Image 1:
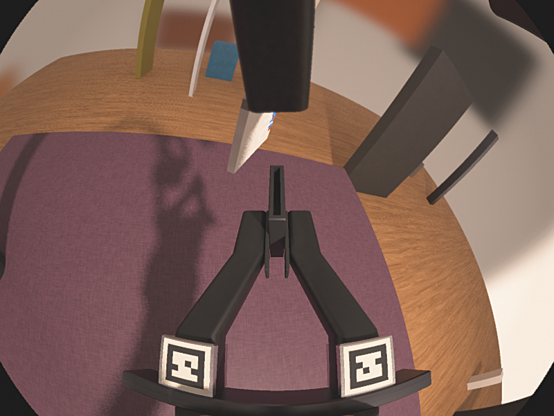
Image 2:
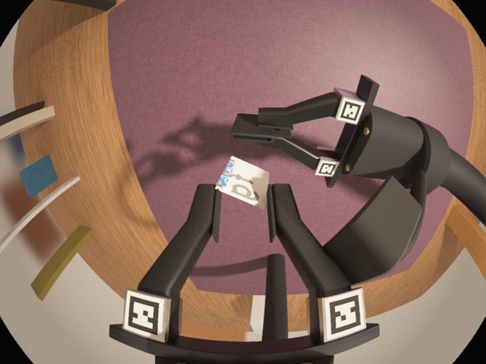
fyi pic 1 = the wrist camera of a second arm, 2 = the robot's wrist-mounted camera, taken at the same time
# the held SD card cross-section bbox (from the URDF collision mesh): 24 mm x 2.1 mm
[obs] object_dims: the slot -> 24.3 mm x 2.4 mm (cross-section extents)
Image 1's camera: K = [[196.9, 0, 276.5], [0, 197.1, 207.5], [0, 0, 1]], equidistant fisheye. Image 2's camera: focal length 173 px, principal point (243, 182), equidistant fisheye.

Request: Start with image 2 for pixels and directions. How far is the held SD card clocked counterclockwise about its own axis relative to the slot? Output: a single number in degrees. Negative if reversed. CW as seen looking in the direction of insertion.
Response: -19
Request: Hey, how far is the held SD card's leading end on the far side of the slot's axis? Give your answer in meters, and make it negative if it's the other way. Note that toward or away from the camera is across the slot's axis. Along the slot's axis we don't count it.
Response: +0.0080
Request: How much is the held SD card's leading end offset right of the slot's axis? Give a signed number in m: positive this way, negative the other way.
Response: +0.0019
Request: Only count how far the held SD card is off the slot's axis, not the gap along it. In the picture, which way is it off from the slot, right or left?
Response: right
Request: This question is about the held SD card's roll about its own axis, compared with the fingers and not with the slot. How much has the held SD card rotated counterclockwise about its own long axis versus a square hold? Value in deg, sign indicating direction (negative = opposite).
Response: -22
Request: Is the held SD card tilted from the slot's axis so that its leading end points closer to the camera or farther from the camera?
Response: farther
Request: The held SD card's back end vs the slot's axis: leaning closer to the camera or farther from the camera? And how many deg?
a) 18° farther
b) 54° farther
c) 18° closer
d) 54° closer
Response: c
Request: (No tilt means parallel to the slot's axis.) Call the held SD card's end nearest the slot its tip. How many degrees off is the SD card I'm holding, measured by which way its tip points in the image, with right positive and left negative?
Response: 3°
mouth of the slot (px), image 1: (277, 188)
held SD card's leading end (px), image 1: (249, 152)
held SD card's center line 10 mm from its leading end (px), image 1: (258, 123)
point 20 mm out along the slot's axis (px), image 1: (277, 139)
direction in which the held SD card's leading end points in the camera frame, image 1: [-0.31, 0.62, 0.72]
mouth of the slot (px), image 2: (251, 138)
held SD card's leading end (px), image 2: (250, 165)
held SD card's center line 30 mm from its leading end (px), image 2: (241, 195)
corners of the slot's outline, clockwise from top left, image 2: (232, 135), (271, 138), (270, 141), (232, 138)
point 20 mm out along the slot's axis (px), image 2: (247, 159)
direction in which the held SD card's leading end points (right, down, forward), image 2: [0.16, -0.52, 0.84]
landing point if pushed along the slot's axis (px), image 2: (253, 148)
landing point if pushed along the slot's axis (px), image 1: (254, 190)
